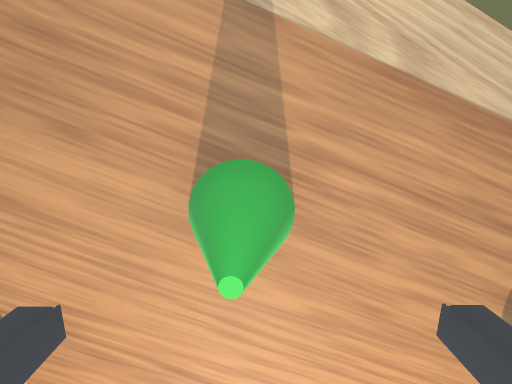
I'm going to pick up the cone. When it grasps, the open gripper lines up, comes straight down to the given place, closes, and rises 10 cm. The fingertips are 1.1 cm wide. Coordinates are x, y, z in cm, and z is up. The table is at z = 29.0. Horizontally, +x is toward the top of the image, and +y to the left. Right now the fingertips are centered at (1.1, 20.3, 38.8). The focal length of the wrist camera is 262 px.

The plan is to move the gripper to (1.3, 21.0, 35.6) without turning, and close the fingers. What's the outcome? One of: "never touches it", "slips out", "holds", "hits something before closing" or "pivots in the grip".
holds

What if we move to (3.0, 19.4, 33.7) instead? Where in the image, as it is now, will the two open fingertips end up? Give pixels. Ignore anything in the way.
(156, 206) and (387, 206)

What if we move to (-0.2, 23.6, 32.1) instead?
(94, 255) and (290, 255)

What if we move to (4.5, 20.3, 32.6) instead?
(142, 170) and (361, 171)
